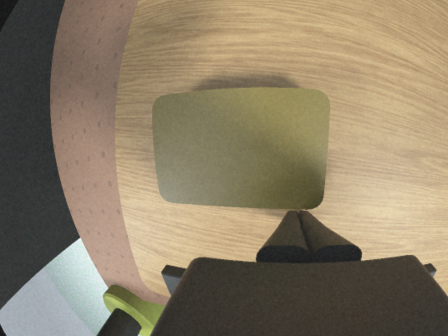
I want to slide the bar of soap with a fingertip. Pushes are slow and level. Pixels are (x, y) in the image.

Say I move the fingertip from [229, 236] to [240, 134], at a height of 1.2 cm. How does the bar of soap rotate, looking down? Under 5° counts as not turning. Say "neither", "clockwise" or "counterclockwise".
neither

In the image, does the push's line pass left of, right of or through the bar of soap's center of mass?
Through it

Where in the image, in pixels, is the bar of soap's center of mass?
[237, 146]

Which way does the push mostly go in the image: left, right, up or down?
up
